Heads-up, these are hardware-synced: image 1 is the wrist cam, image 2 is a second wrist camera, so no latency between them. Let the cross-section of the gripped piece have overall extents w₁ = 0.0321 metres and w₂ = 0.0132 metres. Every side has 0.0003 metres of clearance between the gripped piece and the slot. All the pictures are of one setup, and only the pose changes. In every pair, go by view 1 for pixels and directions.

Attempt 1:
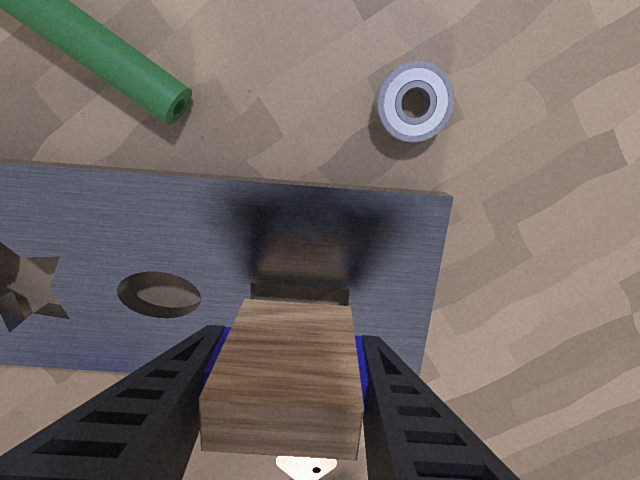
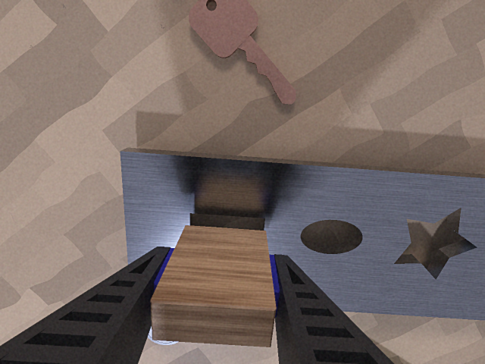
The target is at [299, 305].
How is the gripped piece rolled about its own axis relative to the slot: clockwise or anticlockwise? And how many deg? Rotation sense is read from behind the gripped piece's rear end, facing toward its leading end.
0°
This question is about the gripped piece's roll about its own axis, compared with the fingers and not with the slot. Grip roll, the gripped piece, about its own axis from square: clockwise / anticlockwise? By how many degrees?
0°
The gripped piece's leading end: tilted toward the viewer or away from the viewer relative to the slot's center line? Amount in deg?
0°
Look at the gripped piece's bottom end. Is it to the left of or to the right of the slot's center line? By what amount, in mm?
0.0 mm
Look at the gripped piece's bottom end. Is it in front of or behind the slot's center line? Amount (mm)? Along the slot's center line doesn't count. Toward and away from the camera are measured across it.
0.0 mm

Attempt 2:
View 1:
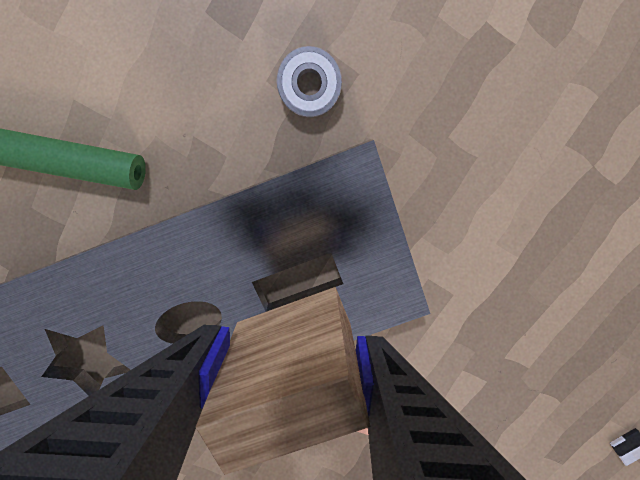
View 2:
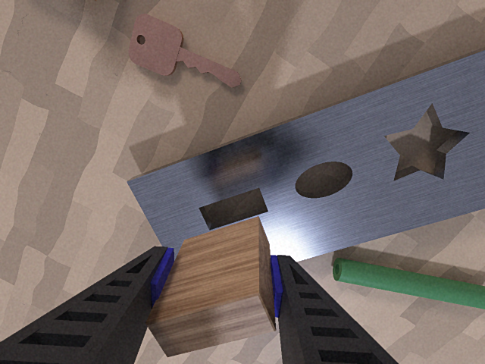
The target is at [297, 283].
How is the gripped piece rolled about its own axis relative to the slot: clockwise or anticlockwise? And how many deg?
0°
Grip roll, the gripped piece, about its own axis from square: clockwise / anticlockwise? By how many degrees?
anticlockwise, 25°
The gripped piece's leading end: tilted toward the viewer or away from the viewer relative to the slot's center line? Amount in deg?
0°
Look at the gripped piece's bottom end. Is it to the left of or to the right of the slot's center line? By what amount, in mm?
0.0 mm
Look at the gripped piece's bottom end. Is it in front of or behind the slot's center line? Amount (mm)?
behind, 0.2 mm

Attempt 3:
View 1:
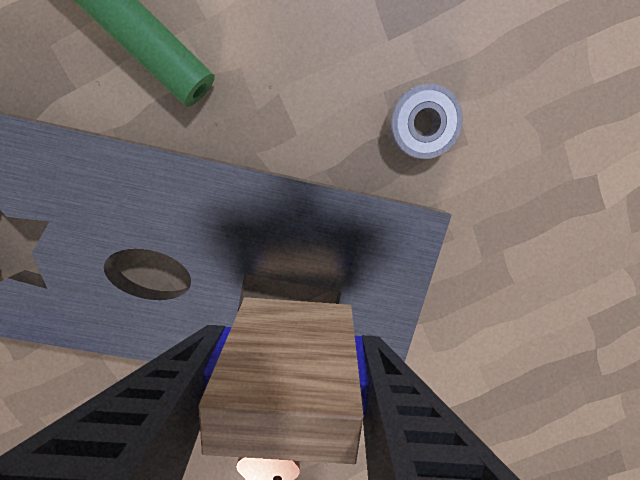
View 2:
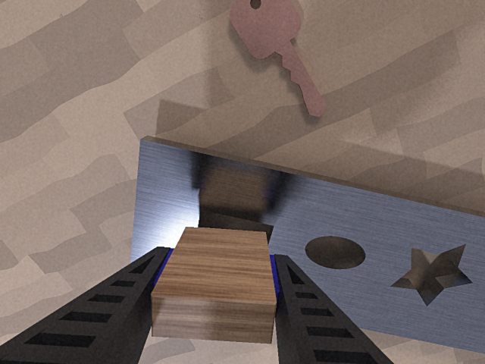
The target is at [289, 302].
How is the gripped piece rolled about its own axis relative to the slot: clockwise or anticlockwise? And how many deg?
anticlockwise, 8°
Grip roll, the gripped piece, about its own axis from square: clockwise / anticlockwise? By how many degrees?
0°
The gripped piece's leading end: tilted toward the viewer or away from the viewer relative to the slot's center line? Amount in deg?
toward, 6°
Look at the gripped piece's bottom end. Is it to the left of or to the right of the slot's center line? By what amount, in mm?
right, 3.0 mm
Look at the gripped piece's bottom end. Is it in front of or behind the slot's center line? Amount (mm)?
behind, 0.3 mm

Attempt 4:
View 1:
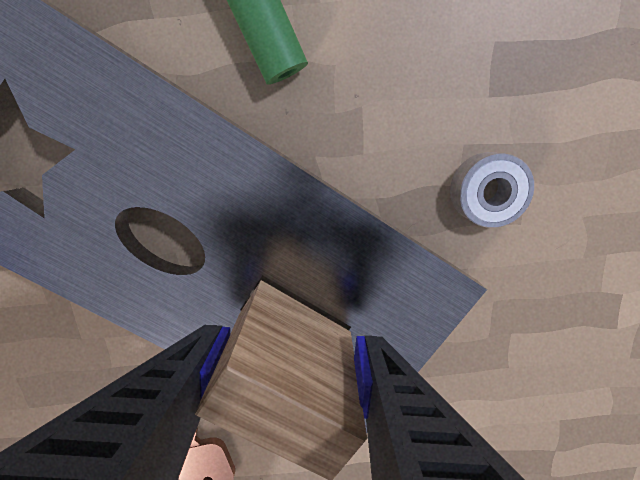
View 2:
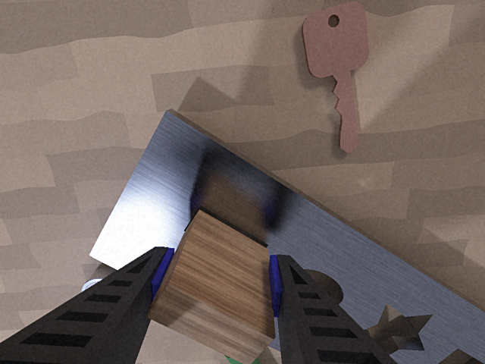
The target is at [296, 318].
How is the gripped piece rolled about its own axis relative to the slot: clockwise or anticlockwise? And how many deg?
0°
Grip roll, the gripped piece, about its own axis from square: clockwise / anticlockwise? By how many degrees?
clockwise, 29°
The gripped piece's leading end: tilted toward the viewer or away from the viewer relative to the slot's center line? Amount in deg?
0°
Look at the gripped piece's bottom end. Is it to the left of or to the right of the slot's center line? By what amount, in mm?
left, 0.1 mm
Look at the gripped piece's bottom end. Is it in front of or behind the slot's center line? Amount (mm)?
0.0 mm

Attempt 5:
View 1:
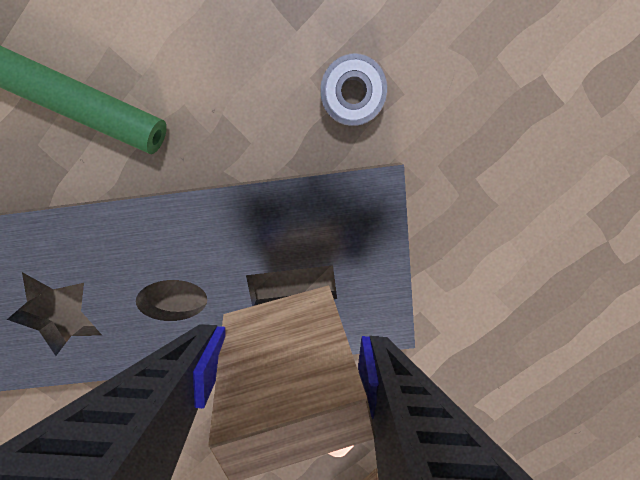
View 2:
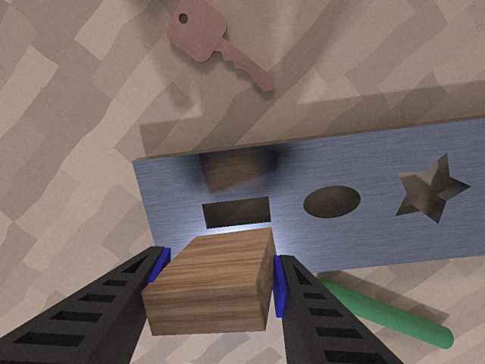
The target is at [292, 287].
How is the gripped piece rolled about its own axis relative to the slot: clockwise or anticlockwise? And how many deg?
anticlockwise, 5°
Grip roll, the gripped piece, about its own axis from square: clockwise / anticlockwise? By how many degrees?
anticlockwise, 16°
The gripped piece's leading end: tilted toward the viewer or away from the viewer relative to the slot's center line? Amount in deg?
toward, 7°
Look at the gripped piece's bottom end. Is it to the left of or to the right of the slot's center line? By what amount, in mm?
left, 1.0 mm
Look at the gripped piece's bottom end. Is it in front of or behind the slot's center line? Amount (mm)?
in front, 2.3 mm

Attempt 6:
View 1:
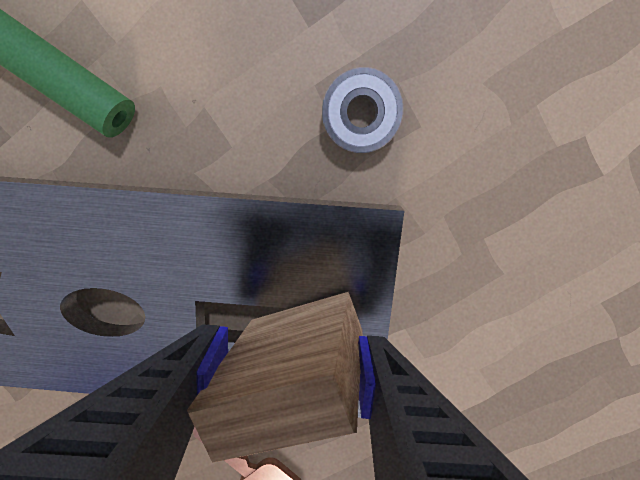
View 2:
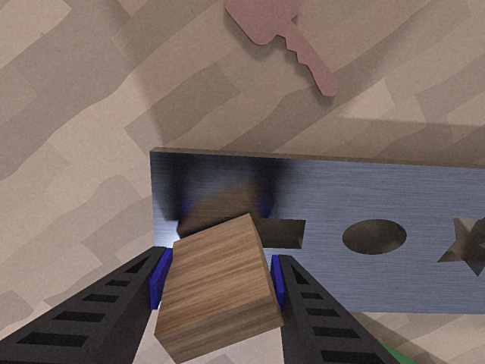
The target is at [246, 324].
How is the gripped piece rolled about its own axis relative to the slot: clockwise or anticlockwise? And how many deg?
anticlockwise, 24°
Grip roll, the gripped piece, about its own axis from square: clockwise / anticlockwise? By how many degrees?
anticlockwise, 24°
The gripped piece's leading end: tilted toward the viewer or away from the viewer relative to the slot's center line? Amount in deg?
away, 1°
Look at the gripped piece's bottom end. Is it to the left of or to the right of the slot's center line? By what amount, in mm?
right, 17.6 mm
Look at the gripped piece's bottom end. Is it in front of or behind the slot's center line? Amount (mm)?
in front, 7.6 mm
